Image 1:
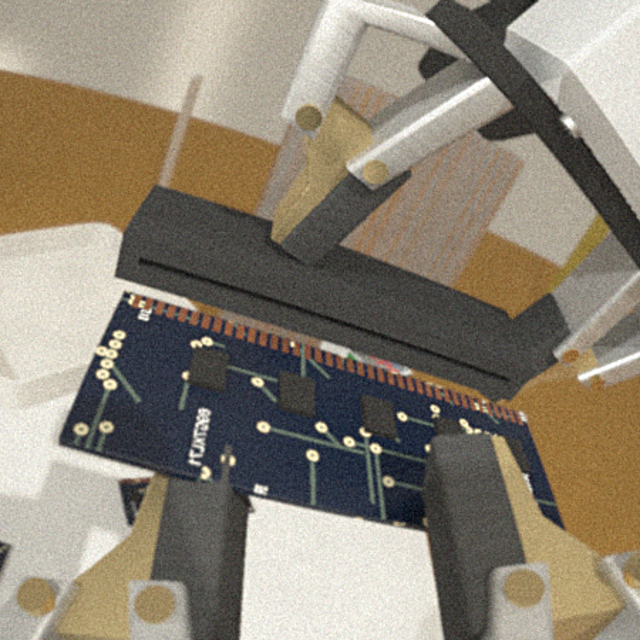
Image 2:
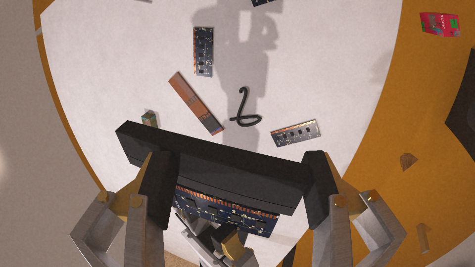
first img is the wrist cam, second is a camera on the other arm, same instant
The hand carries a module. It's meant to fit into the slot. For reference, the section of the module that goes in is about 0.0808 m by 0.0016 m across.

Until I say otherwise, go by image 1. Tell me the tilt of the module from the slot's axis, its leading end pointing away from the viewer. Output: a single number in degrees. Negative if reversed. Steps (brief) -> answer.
If it were straight, the module would be seen about 40° from end-on
It's seen about 40° from end-on
Its rear end leans 40 - 40 = 0°
Answer: 0
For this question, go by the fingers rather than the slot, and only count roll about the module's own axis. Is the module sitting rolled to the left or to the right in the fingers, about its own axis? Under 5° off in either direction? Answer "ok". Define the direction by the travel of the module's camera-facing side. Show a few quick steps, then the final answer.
Across its leading end, its midline runs from (134, 295) to (514, 413)
Square in the fingers, that would run from (138, 370) to (548, 351)
So it's rolled about 25° to the right
Answer: right
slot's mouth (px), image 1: (343, 325)
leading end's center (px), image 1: (345, 359)
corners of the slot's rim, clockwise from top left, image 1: (147, 259), (506, 377), (501, 383), (145, 267)
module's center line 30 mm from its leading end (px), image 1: (356, 497)
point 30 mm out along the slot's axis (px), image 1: (352, 442)
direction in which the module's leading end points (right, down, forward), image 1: [-0.03, -0.67, 0.74]
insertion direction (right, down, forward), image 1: [-0.03, -0.67, 0.74]
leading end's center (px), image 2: (204, 193)
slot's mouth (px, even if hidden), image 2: (201, 182)
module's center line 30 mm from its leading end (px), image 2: (209, 217)
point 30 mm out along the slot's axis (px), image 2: (207, 210)
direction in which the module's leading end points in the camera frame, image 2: [0.02, -0.78, -0.63]
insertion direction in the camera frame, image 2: [0.02, -0.78, -0.63]
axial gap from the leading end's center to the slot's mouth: 10.4 mm
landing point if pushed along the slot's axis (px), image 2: (201, 182)
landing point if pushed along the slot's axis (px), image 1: (342, 325)
